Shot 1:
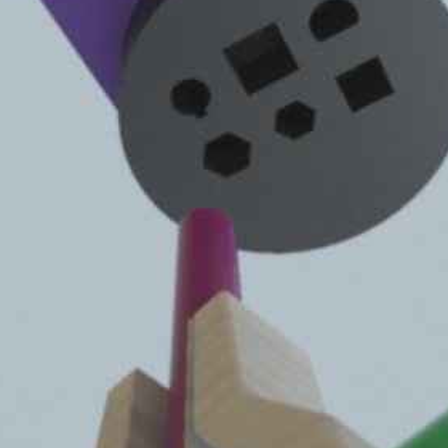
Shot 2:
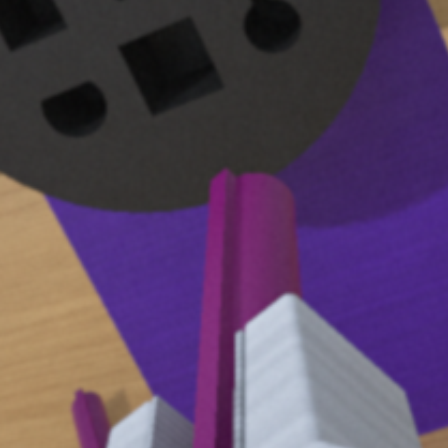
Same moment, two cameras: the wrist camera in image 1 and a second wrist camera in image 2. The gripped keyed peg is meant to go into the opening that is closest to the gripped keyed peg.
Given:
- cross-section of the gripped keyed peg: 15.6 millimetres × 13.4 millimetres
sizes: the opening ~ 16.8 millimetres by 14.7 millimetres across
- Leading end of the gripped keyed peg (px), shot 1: (205, 231)
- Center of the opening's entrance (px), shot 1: (190, 97)
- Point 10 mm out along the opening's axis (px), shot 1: (192, 110)
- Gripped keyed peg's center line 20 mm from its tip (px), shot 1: (206, 284)
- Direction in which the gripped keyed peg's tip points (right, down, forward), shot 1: [0.00, -0.34, 0.94]
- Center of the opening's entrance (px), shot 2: (272, 25)
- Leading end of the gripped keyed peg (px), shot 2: (255, 207)
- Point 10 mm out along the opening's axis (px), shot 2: (270, 38)
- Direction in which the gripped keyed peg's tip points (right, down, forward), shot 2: [0.00, -0.34, 0.94]
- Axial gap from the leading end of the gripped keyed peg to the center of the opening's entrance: 0.0820 m
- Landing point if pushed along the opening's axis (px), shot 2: (280, 45)
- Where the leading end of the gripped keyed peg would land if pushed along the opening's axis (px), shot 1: (183, 84)

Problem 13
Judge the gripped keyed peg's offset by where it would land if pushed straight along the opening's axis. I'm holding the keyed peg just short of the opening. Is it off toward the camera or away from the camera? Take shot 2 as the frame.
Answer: It's off away from the camera.

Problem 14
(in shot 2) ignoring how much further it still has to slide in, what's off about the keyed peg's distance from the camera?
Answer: it's too far

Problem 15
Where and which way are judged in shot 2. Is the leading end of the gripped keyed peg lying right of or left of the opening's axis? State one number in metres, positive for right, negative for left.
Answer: 0.0027

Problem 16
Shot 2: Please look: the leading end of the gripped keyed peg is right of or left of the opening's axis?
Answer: Right

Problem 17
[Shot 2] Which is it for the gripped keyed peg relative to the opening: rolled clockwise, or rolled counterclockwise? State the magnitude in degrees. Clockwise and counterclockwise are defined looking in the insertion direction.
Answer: Counterclockwise, 18.8°

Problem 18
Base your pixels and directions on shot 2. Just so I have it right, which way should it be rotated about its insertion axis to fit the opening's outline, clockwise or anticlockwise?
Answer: Clockwise

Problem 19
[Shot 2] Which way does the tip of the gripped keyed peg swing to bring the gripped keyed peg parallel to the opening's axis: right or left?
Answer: Right

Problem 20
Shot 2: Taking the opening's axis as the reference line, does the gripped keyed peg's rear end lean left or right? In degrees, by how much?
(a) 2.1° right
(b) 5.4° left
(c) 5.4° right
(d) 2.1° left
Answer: c

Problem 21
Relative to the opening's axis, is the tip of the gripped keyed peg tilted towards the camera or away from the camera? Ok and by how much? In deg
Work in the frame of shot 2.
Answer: Towards, 4.0°

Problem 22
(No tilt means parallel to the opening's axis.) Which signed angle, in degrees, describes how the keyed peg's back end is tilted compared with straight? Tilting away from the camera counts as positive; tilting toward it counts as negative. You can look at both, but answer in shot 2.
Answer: +4.0°
